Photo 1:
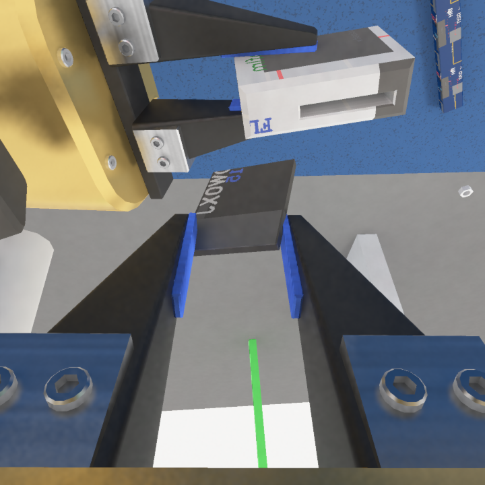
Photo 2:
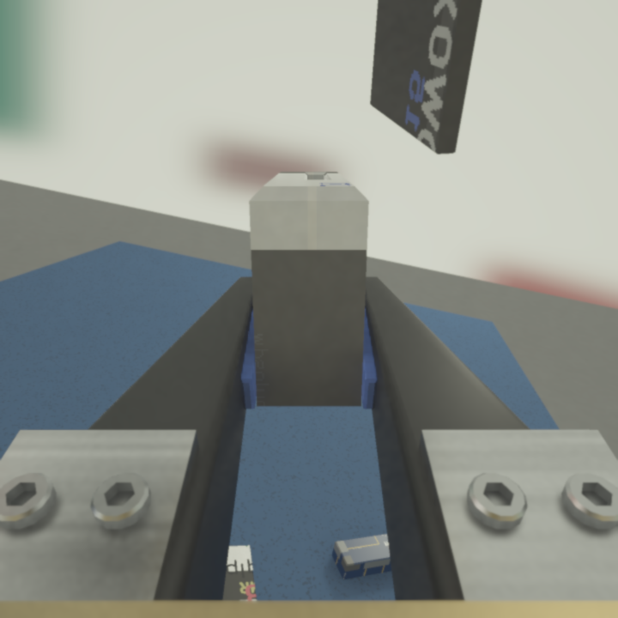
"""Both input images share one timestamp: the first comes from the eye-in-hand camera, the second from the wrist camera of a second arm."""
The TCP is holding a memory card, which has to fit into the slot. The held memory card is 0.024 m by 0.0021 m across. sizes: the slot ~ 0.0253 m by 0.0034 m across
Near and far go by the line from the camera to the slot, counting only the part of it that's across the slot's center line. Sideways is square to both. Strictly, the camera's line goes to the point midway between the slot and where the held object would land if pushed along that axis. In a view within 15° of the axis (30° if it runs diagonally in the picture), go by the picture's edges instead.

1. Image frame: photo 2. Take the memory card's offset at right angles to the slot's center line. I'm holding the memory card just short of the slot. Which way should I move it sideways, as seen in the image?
Left.
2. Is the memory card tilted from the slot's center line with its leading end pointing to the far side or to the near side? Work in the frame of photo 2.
Far side
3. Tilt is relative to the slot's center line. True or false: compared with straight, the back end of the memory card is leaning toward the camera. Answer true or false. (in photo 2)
true
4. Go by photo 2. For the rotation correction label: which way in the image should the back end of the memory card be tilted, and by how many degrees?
Left, 2°
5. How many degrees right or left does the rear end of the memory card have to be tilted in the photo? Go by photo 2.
2° left.
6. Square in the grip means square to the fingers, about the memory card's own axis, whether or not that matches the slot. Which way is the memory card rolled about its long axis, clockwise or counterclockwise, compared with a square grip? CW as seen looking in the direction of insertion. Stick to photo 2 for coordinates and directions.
Counterclockwise
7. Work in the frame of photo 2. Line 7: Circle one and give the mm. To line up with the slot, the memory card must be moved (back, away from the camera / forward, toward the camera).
Back, away from the camera, 26.4 mm
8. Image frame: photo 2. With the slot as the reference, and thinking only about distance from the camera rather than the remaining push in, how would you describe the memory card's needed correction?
Further from the camera
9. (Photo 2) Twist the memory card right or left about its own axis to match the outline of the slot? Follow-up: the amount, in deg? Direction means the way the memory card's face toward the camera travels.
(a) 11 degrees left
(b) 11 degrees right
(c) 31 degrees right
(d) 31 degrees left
a
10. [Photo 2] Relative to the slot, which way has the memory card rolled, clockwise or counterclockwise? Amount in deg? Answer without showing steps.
Counterclockwise, 11 degrees
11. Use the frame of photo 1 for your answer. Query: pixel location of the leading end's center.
(253, 168)
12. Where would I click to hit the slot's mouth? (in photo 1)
(346, 105)
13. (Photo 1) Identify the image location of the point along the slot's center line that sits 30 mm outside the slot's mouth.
(384, 165)
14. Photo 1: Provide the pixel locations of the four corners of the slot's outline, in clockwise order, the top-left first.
(300, 106), (395, 91), (393, 104), (300, 118)
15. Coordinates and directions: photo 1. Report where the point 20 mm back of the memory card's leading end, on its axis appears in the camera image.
(237, 215)
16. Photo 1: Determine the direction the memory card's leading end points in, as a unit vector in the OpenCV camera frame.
[0.21, -0.71, 0.68]
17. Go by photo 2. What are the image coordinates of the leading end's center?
(405, 126)
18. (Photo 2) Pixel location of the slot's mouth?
(316, 175)
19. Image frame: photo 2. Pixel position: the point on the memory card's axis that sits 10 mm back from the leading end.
(416, 33)
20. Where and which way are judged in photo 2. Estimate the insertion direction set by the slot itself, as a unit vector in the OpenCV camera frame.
[0.00, 0.95, 0.31]
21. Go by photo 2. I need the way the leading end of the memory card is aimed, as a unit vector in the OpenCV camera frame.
[-0.01, 0.83, 0.56]
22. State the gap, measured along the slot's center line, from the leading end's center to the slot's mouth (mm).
7.3 mm
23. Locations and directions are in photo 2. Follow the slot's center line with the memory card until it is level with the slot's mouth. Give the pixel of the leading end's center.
(402, 186)
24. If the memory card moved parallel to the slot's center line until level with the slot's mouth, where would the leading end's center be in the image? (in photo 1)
(251, 154)
